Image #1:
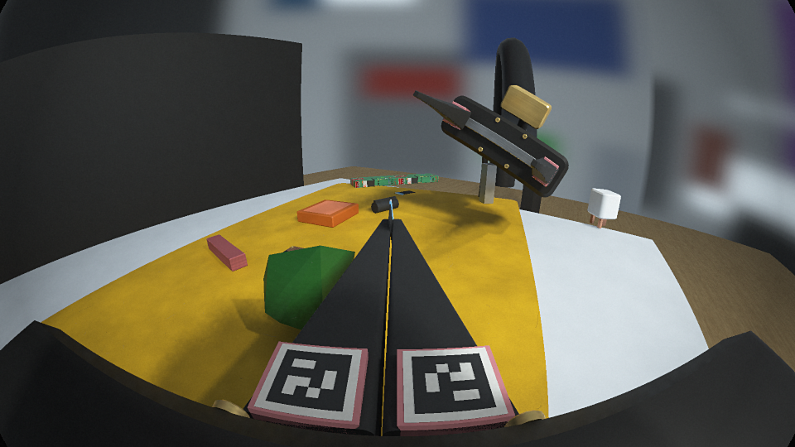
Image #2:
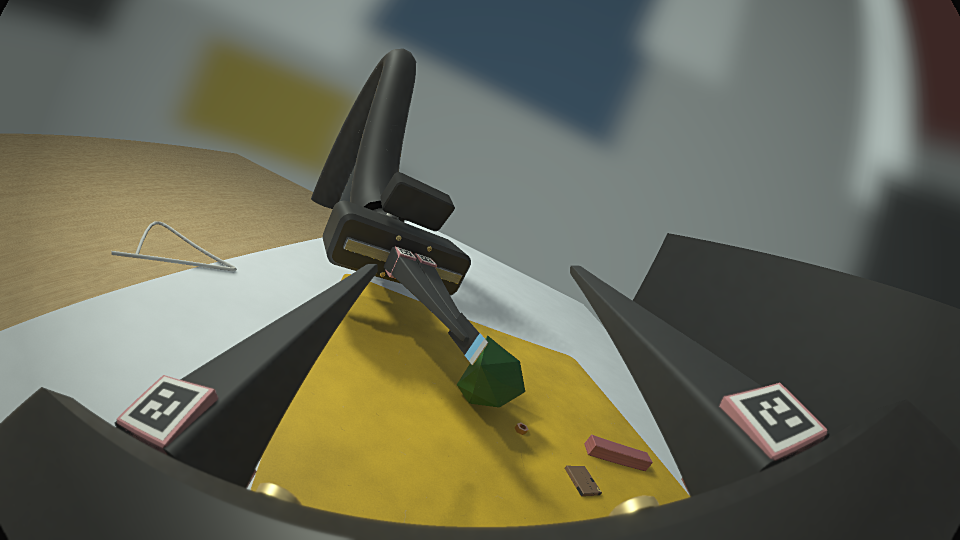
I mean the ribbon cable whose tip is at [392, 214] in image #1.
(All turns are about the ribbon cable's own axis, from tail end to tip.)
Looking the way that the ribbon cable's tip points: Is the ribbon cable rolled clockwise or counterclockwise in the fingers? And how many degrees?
7° counterclockwise

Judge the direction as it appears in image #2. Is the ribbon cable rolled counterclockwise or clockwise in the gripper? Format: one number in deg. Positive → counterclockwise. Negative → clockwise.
-7

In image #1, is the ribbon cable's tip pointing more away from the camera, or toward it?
away

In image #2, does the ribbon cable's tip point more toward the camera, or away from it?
toward
